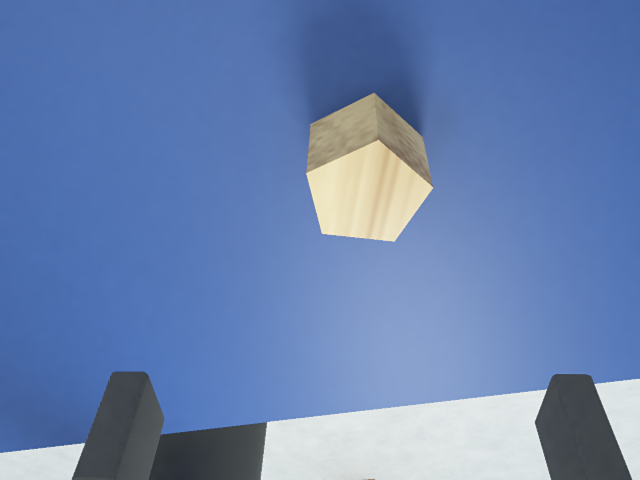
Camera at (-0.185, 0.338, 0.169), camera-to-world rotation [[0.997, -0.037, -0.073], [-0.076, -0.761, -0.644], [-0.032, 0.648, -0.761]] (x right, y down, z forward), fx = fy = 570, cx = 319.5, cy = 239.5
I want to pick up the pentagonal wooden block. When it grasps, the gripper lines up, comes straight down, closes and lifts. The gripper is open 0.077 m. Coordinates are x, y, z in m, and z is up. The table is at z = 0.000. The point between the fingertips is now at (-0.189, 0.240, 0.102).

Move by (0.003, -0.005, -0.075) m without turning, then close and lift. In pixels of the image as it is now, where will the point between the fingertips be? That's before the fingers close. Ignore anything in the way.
(357, 195)

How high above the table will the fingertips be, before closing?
0.027 m

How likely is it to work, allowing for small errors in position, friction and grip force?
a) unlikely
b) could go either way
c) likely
b
